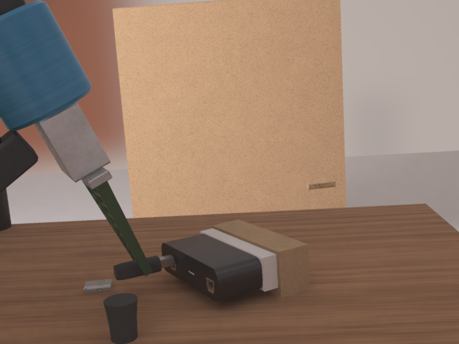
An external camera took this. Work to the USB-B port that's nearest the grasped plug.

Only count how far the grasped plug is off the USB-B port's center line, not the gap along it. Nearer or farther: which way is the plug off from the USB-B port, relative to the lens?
Nearer

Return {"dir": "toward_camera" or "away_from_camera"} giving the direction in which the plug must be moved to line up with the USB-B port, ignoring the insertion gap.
{"dir": "away_from_camera"}

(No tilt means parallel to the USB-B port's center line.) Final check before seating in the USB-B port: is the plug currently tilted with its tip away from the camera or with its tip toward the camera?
It is tilted with its tip 7° toward the camera.

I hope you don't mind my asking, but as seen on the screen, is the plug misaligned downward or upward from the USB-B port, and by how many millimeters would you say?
Upward, 2.9 mm

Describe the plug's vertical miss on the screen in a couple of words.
Too far up

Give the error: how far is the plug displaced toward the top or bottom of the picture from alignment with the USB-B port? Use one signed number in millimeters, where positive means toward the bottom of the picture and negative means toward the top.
-2.9 mm
